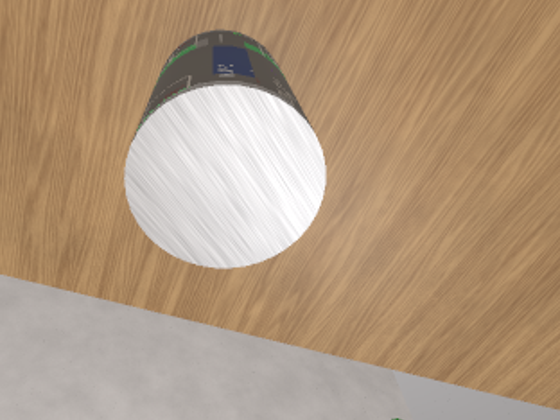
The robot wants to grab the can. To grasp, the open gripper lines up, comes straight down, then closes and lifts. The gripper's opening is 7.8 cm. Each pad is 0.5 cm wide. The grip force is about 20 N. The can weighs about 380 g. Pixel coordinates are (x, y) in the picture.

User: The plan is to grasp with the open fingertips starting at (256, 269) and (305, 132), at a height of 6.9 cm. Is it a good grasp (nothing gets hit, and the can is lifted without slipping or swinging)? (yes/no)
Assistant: no
